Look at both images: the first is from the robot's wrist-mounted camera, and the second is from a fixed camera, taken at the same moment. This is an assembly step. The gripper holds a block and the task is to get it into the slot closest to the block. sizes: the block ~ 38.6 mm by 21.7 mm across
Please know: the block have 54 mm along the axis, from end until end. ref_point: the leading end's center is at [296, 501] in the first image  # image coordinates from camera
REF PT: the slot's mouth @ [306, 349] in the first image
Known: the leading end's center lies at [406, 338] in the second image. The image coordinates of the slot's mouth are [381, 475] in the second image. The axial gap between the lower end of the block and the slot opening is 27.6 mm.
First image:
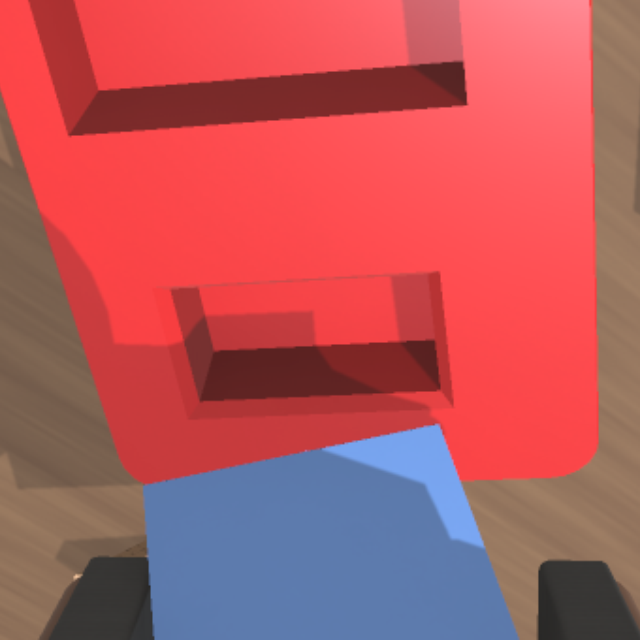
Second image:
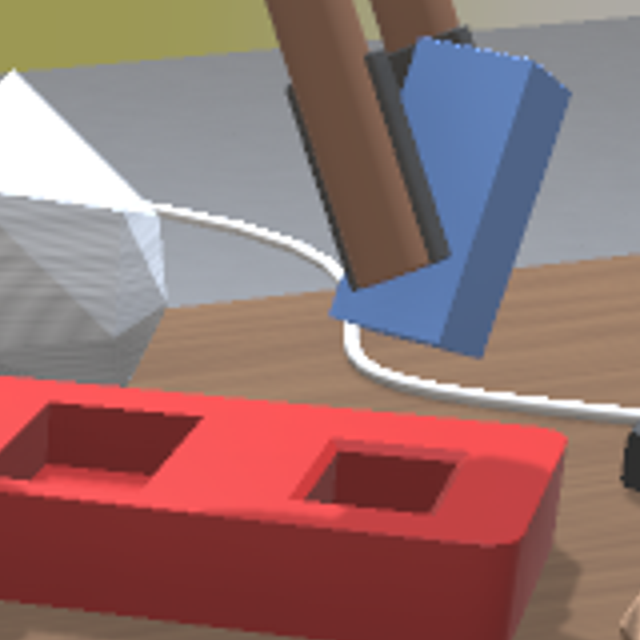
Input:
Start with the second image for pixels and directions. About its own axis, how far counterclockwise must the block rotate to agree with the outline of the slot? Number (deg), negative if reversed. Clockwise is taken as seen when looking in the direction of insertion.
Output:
7.6

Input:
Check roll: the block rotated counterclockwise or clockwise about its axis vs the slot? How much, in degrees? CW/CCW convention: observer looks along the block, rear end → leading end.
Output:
7.6° clockwise

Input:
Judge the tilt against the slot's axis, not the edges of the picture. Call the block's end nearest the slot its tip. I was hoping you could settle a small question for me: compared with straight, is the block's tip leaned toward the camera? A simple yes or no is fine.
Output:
Yes

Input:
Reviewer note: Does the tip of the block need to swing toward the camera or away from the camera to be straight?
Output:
The tip needs to swing 15.6° away from the camera.

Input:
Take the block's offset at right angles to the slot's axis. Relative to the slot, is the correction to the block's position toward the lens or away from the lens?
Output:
Toward the lens

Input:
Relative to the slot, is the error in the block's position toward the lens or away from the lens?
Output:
Away from the lens
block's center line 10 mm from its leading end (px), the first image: [312, 573]
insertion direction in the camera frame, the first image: [0.06, -0.45, 0.89]
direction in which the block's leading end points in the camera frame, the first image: [-0.25, -0.55, 0.80]
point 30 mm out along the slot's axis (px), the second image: [397, 327]
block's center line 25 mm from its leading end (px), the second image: [448, 212]
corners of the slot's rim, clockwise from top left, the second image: [339, 441], [459, 453], [426, 511], [299, 497]
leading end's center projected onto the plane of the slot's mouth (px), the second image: [391, 473]
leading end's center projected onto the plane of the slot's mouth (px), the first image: [317, 357]

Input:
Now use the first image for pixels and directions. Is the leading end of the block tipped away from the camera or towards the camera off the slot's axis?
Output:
towards
